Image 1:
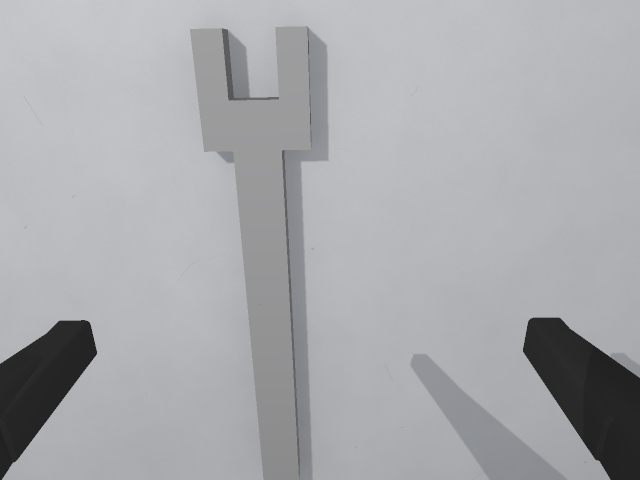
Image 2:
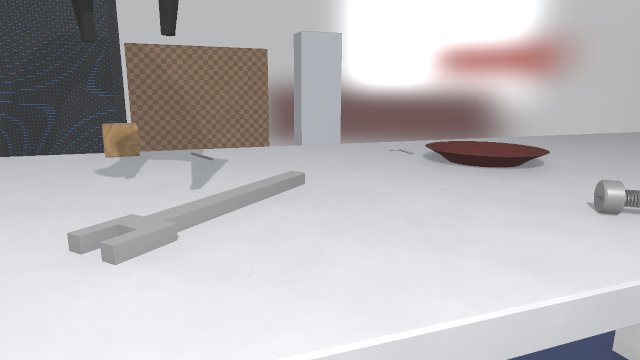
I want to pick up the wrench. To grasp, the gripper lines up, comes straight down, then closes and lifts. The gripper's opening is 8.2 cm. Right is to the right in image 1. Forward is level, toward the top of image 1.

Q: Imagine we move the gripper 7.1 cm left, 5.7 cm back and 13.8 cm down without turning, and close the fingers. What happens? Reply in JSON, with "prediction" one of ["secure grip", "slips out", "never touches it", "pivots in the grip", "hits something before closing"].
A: {"prediction": "hits something before closing"}

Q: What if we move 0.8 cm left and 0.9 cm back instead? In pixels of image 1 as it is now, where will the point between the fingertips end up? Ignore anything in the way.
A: (267, 372)

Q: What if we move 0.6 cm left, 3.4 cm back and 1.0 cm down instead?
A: (286, 432)

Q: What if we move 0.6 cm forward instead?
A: (308, 310)

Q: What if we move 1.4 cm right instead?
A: (382, 336)

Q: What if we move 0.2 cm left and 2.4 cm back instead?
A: (298, 433)

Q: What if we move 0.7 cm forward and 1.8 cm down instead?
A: (310, 261)
